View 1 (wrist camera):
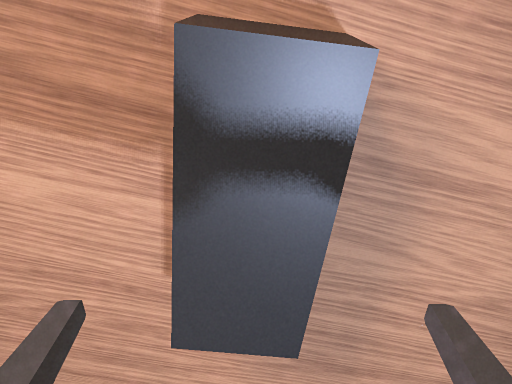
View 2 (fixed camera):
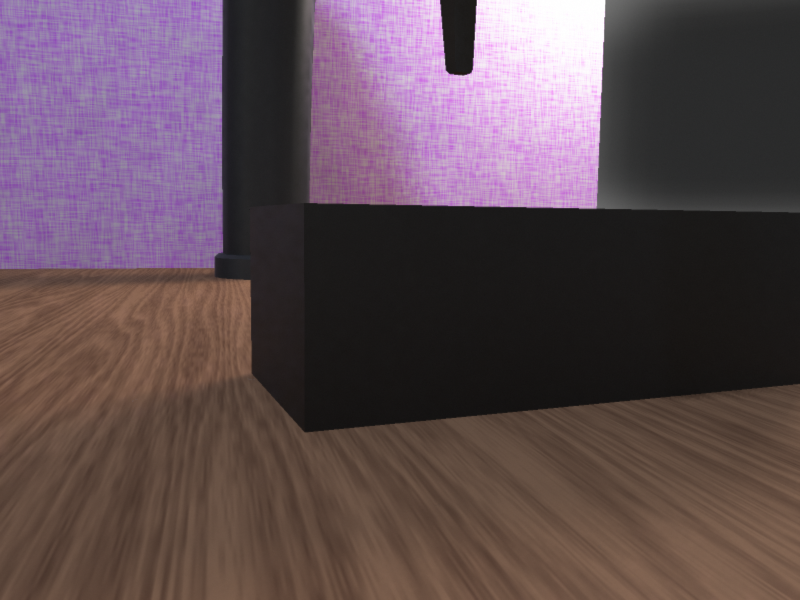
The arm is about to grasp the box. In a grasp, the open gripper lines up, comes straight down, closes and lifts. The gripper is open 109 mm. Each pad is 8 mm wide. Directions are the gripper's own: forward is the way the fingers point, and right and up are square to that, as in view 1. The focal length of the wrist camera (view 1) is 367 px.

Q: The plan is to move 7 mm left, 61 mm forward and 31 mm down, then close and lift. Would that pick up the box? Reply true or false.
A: true

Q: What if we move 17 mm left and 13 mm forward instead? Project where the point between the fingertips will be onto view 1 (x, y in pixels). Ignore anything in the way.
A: (205, 279)

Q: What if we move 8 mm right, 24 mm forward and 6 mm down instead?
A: (275, 272)

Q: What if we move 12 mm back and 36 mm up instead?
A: (255, 241)
